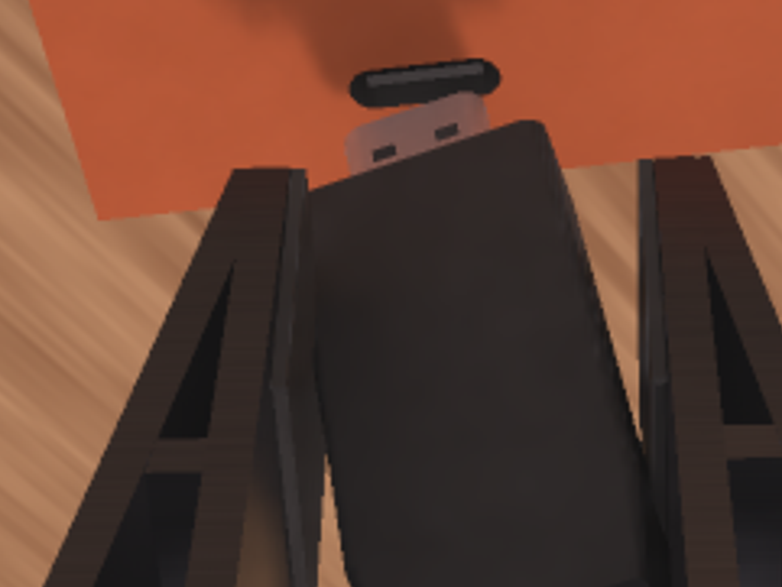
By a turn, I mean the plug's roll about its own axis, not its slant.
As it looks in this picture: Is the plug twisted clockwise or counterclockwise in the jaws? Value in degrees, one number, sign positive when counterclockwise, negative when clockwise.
+15
